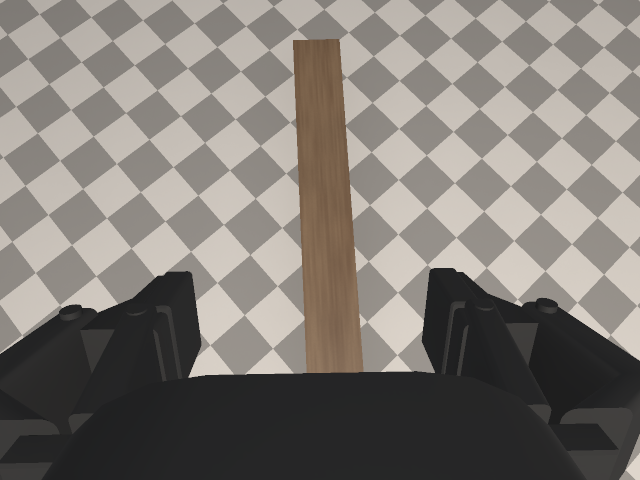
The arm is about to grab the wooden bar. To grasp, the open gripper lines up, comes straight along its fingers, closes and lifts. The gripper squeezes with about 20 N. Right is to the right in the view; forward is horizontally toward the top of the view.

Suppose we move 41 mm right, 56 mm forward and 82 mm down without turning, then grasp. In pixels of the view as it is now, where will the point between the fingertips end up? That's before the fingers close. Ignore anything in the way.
(389, 211)

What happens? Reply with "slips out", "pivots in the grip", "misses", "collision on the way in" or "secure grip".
collision on the way in

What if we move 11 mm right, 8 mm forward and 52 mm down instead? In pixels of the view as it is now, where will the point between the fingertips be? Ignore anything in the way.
(338, 296)

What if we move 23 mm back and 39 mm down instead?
(311, 374)

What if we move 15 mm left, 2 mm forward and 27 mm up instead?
(246, 293)

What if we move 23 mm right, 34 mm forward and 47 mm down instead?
(364, 234)

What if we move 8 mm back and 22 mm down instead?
(311, 334)

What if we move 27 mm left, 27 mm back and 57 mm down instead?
(248, 382)

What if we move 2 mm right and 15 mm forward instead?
(319, 257)
